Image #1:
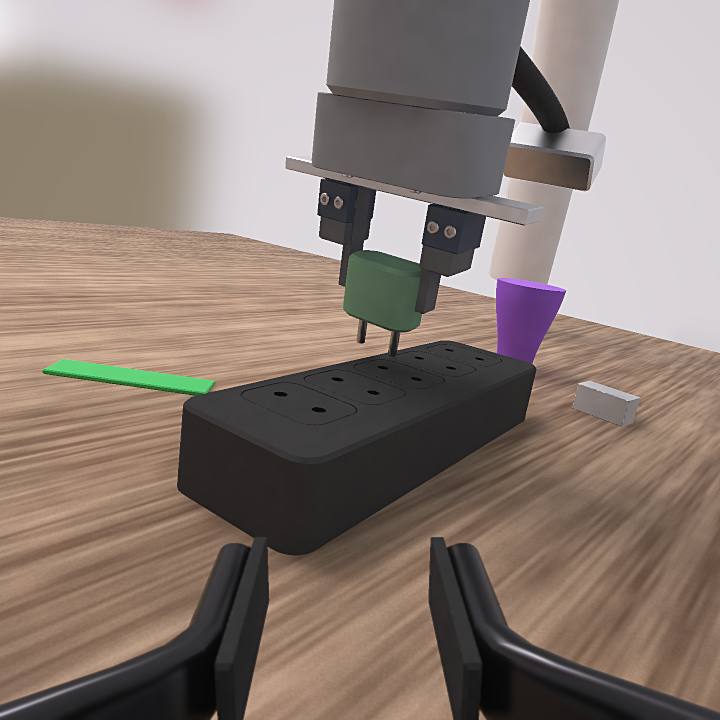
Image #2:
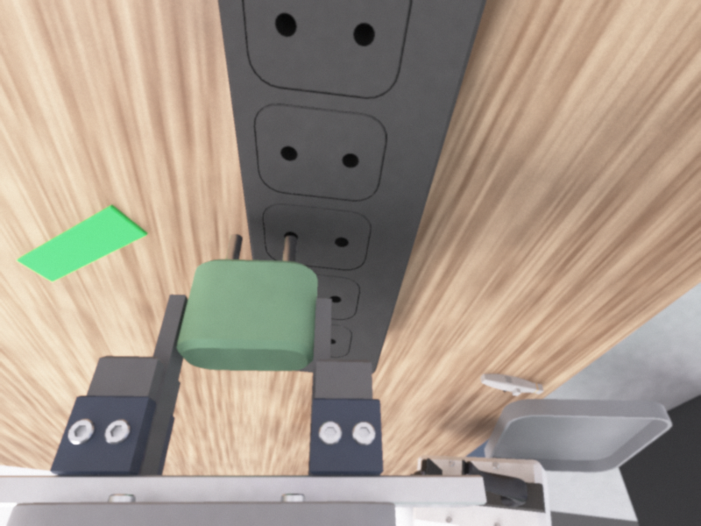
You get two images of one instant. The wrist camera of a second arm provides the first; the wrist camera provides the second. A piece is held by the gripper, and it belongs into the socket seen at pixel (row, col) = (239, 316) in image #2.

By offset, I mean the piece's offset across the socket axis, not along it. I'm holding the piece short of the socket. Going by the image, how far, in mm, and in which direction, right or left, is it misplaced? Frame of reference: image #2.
18.5 mm, left
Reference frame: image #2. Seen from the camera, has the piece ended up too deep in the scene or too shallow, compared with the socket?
Too shallow
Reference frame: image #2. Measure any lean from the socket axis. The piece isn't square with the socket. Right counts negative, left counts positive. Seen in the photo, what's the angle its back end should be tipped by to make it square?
6°
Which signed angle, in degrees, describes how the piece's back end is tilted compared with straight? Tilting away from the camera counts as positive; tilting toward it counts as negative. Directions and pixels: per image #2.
+7°
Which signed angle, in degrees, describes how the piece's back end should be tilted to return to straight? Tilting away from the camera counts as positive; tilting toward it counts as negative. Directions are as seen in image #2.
-7°
